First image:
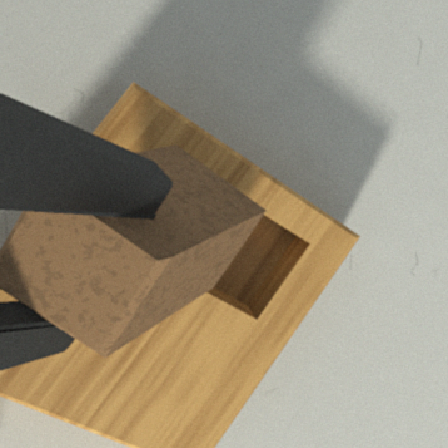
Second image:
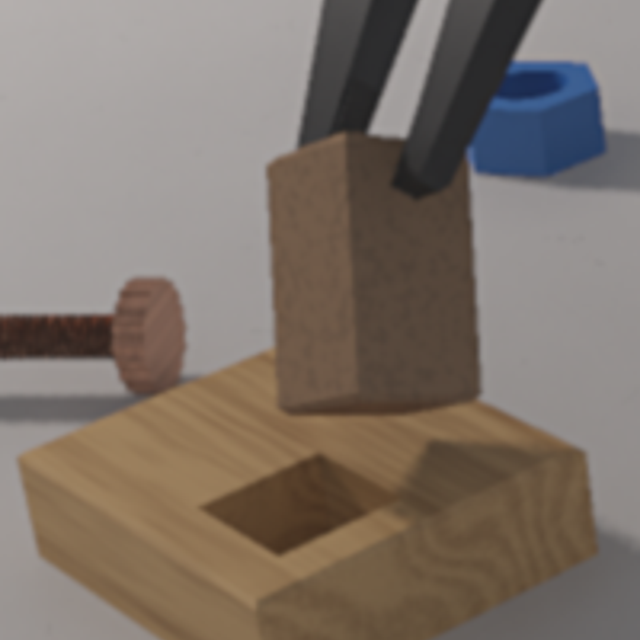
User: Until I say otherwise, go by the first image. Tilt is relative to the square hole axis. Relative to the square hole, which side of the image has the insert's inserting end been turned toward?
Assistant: Right

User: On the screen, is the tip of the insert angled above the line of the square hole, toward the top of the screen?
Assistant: Yes

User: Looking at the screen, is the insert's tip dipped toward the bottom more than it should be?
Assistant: No

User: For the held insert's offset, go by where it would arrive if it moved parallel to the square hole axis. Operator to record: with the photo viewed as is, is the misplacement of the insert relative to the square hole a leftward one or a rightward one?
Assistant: Leftward

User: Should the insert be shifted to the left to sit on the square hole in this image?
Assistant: No

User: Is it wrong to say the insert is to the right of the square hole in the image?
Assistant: Yes

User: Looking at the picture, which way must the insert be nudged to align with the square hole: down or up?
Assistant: Down
